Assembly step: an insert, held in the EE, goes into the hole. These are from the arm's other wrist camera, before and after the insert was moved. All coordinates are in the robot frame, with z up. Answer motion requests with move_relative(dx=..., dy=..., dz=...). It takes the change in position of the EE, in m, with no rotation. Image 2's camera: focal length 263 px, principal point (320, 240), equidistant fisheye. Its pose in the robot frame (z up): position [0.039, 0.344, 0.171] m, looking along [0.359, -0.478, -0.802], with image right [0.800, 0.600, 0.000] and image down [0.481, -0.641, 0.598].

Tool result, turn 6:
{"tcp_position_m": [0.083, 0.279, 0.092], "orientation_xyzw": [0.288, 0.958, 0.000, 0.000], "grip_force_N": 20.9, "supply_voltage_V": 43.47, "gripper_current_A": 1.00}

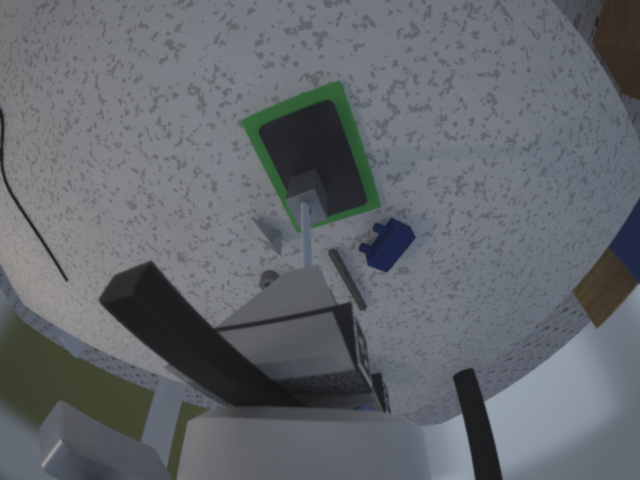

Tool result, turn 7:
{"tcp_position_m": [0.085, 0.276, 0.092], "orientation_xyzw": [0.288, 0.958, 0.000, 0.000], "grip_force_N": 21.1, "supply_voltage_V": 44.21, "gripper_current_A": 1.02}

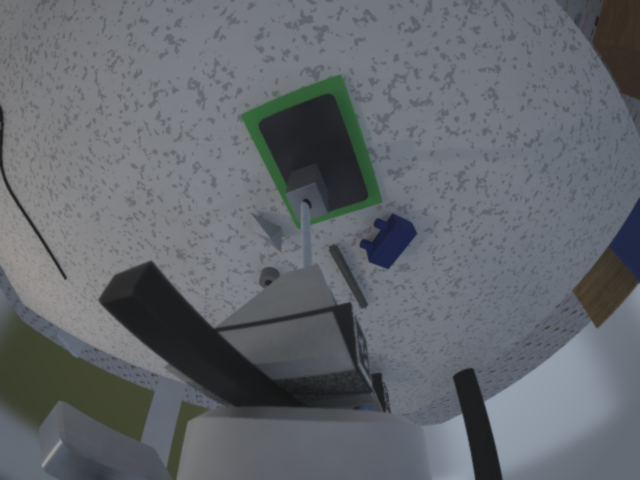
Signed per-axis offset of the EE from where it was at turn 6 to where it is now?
[0.002, -0.003, 0.000]
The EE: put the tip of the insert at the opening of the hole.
move_relative(dx=0.001, dy=0.001, dz=-0.002)
